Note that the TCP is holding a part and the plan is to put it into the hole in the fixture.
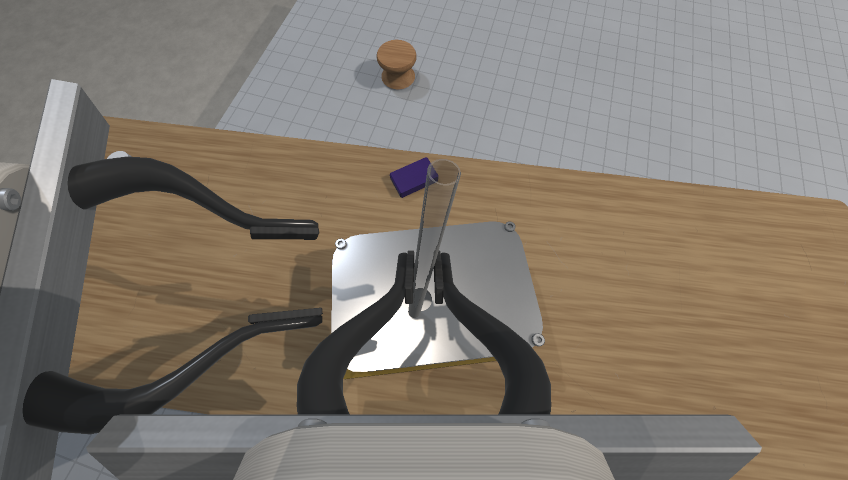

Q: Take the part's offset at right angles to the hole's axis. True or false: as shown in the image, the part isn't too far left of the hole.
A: False

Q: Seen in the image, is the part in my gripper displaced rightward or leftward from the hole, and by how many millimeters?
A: Leftward, 3.3 mm

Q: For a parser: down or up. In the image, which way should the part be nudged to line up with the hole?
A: up

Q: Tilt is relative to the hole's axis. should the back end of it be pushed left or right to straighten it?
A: left

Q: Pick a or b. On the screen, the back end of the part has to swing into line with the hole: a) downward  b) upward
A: a

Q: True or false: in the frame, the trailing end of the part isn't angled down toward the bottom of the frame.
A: True

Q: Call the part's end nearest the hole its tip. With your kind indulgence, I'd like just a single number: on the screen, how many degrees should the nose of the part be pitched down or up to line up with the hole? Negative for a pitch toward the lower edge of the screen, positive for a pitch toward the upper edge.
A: +4°
